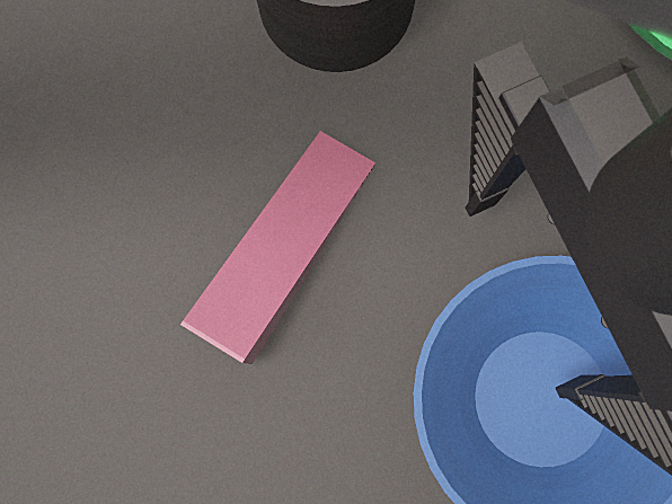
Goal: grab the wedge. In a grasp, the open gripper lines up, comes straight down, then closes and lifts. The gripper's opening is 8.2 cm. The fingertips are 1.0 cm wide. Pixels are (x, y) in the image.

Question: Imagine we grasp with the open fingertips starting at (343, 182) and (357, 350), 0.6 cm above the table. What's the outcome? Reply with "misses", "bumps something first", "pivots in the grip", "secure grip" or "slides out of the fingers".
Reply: bumps something first
